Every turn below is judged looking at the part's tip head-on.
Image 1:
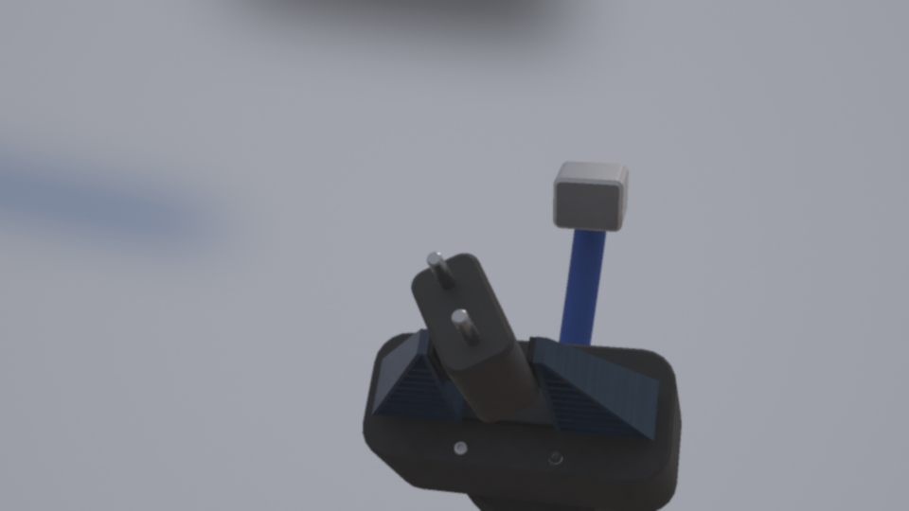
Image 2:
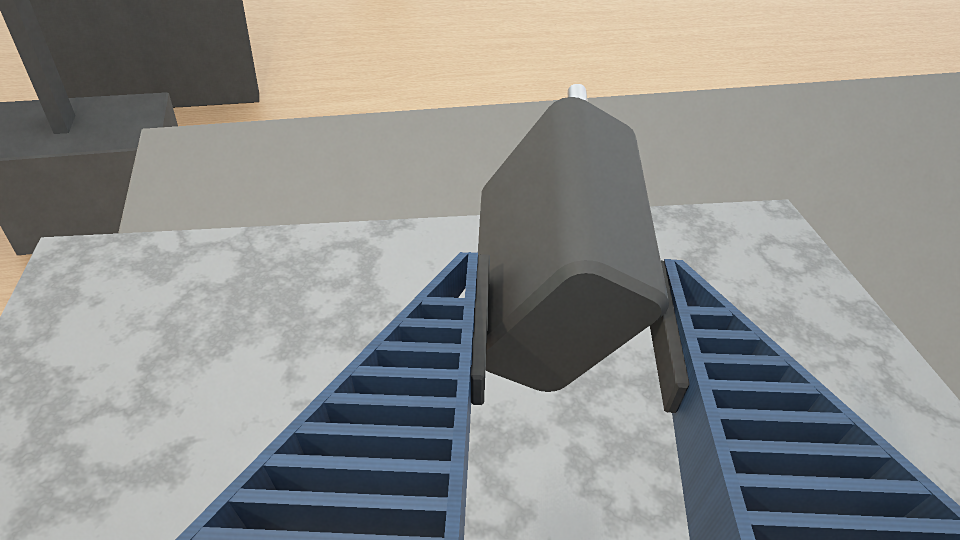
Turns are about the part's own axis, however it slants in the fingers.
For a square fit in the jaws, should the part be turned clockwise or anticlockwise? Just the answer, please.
Clockwise
